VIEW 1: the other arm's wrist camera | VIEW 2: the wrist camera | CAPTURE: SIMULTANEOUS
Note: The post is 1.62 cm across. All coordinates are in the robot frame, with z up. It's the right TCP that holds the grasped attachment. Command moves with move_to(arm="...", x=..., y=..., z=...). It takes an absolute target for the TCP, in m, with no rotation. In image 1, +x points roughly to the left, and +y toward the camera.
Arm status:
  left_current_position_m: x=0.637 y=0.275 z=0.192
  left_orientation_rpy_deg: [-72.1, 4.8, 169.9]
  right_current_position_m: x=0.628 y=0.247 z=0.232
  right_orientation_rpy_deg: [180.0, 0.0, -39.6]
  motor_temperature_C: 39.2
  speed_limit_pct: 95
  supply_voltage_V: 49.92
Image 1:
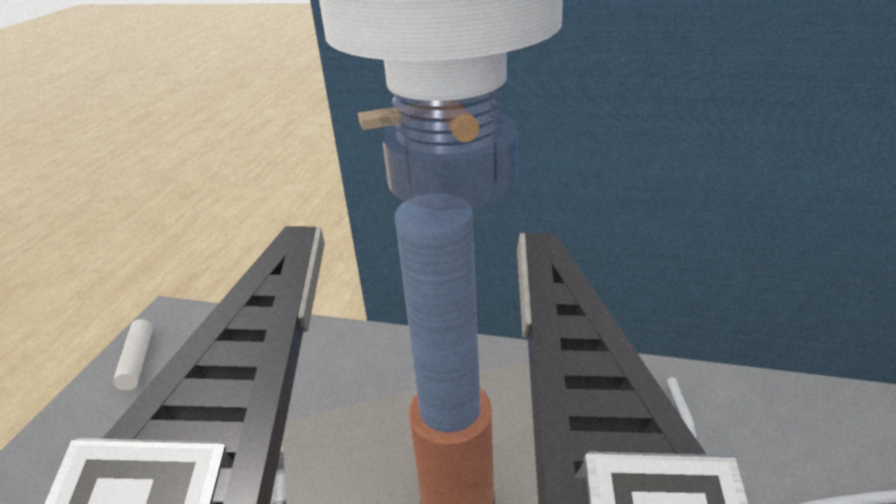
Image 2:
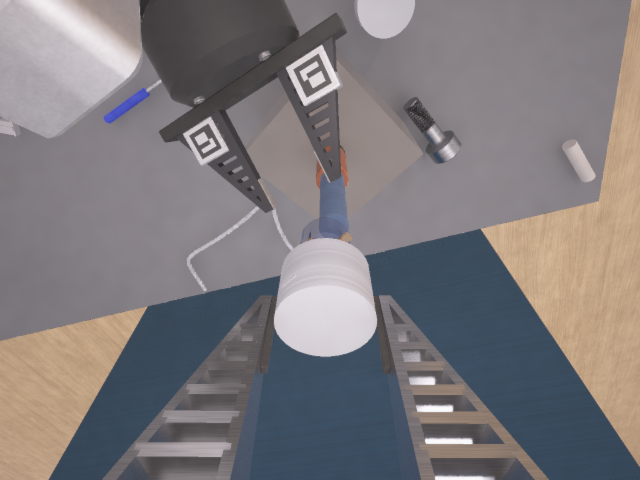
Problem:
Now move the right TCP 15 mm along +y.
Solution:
move_to(arm="right", x=0.628, y=0.262, z=0.232)
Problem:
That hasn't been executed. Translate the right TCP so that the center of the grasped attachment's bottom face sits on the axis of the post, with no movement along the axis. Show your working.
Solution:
Now at x=0.628 y=0.247 z=0.232
Move by x=0.004 y=-0.002 z=0.000
x: 0.628 + 0.004 = 0.632
y: 0.247 - 0.002 = 0.245
z: 0.232 + 0.000 = 0.232
Answer: move_to(arm="right", x=0.632, y=0.245, z=0.232)
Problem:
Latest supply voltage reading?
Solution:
49.92 V
